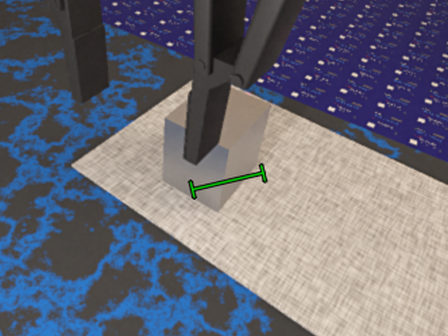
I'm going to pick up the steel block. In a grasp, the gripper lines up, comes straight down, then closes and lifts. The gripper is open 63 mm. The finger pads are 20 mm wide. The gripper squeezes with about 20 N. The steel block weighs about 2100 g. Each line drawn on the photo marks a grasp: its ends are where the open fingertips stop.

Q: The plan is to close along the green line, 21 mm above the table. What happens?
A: It slips out as the fingers close.
